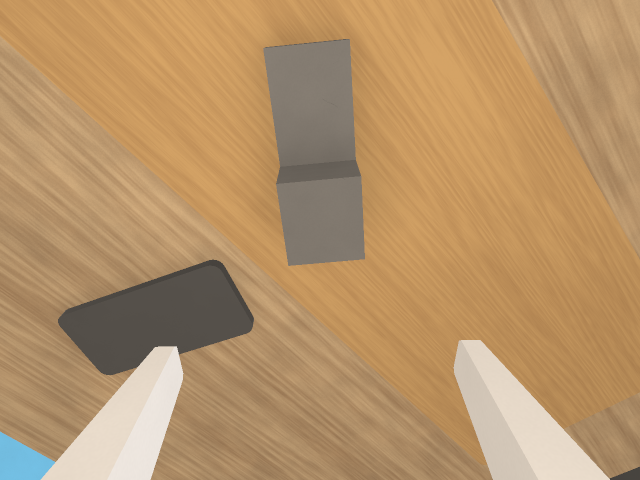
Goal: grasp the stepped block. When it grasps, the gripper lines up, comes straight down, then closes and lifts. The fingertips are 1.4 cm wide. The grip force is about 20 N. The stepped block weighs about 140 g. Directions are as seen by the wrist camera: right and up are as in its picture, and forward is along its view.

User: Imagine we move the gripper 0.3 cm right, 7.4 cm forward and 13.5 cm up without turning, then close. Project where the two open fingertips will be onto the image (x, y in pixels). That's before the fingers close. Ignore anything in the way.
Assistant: [237, 42] and [410, 40]

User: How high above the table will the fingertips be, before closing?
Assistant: 2.7 cm

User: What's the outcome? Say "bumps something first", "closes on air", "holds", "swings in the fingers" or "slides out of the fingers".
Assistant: closes on air
